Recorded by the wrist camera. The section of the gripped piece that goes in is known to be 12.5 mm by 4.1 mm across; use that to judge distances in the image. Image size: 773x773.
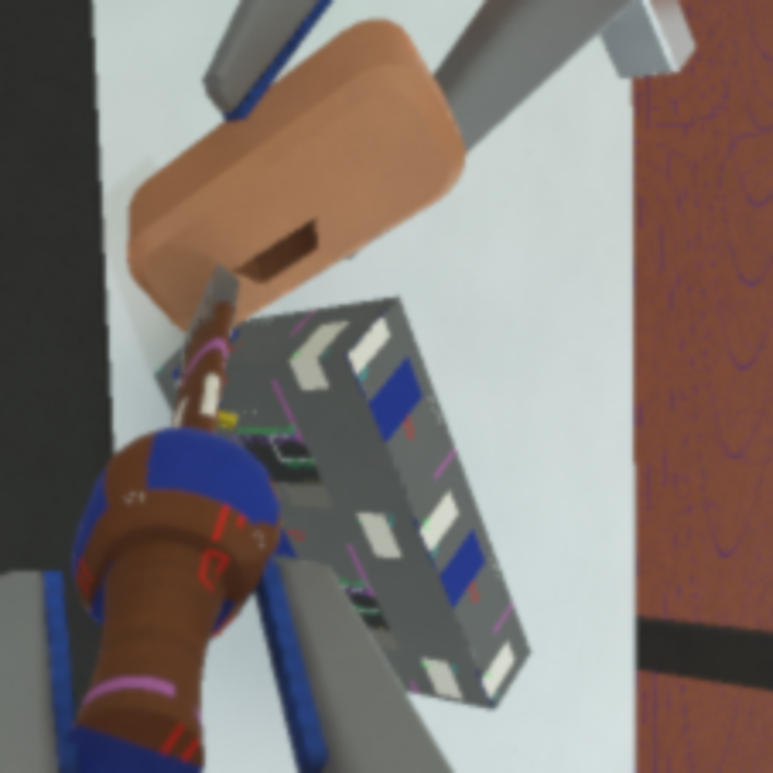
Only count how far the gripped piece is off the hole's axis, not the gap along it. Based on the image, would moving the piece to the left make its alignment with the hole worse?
Yes

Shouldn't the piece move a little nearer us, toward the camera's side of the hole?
Yes

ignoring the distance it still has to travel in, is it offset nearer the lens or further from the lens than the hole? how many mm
further from the lens, 4 mm

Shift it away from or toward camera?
Toward

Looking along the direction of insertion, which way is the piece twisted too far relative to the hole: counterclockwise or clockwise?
counterclockwise

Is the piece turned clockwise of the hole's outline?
No.

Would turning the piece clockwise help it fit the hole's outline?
Yes.

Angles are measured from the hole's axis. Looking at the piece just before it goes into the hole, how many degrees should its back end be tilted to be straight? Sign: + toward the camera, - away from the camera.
-7°

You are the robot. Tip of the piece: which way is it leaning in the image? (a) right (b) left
a

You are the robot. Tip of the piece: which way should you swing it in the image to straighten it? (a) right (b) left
b

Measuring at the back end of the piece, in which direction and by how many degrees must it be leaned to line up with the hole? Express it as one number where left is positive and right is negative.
-7°
